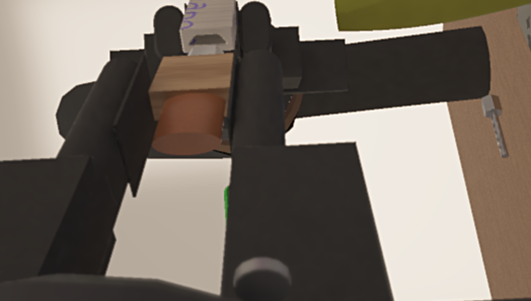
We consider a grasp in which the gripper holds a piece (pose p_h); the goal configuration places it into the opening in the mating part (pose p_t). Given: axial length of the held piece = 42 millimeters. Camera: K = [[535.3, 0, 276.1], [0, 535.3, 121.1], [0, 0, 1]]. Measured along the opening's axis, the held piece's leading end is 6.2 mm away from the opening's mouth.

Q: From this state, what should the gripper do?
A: It's lined up and straight, so slide it straight in.
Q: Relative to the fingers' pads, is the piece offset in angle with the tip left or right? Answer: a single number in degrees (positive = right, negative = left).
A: 0
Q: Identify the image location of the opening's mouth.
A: (207, 40)
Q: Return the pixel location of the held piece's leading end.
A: (205, 49)
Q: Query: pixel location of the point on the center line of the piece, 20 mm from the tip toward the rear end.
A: (197, 88)
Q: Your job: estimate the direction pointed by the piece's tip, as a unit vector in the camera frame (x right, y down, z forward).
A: [-0.02, -0.56, 0.83]
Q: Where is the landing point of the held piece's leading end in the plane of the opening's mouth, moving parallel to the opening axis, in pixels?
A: (207, 39)
